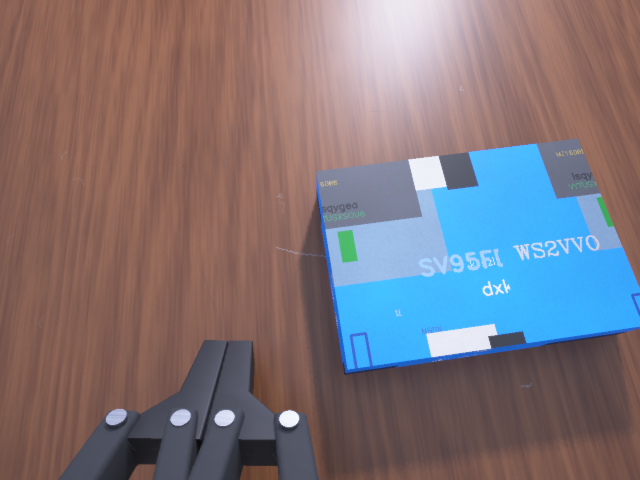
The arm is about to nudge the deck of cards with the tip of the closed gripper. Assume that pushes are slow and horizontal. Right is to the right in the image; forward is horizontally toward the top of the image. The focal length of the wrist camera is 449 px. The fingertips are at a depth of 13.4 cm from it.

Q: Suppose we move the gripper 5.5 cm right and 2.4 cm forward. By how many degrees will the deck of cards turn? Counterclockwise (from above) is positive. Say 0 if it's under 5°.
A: 0
